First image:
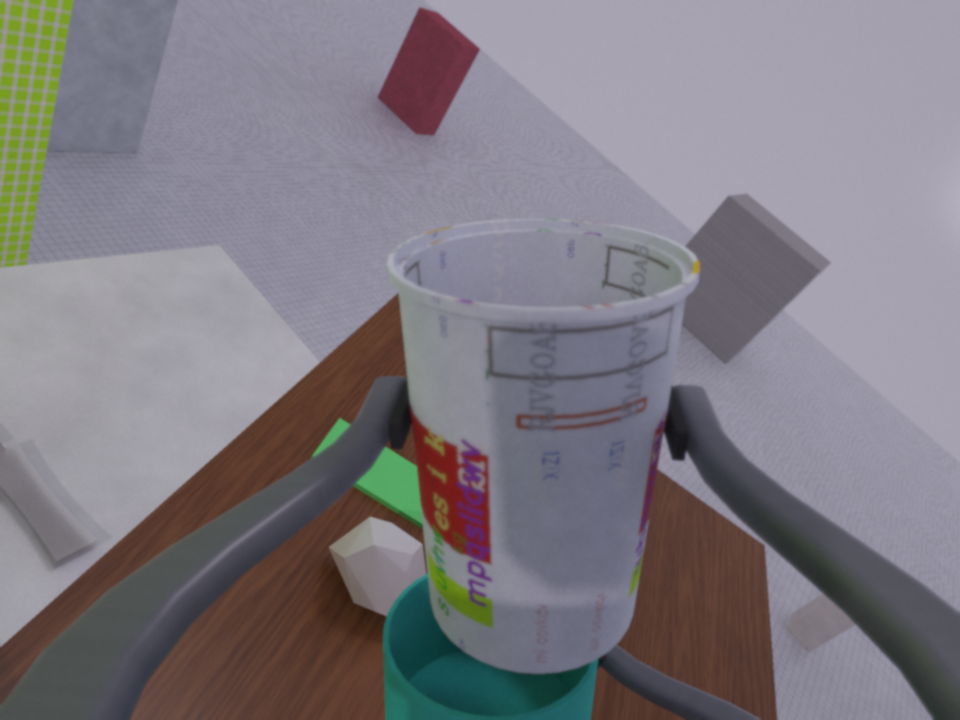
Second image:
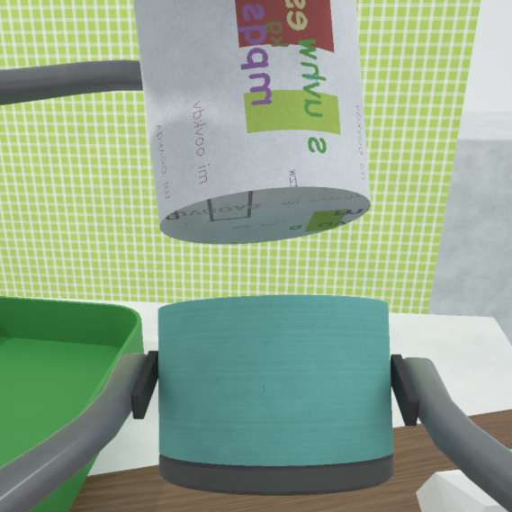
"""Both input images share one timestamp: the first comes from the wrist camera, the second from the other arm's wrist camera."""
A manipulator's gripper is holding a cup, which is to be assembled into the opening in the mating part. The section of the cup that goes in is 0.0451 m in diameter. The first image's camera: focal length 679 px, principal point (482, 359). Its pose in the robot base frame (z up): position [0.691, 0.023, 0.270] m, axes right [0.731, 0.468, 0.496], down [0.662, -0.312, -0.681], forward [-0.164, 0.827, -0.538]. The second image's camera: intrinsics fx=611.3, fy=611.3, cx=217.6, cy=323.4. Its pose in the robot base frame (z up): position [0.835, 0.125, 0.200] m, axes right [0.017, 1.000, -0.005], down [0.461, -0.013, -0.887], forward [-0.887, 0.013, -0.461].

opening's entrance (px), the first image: (491, 628)
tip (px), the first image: (531, 588)
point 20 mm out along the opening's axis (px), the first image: (494, 561)
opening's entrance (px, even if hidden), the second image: (271, 309)
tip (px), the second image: (263, 220)
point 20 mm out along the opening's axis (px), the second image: (269, 224)
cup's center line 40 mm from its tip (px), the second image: (246, 43)
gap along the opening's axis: 18.3 mm
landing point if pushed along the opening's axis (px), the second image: (265, 304)
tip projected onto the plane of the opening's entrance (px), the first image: (526, 651)
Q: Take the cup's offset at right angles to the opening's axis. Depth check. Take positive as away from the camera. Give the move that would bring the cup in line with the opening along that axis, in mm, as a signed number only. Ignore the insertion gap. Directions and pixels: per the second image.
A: +10.6
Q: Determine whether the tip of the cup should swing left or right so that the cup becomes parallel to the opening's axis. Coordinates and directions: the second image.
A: left
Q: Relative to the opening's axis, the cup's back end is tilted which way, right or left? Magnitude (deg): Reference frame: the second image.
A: left, 4°
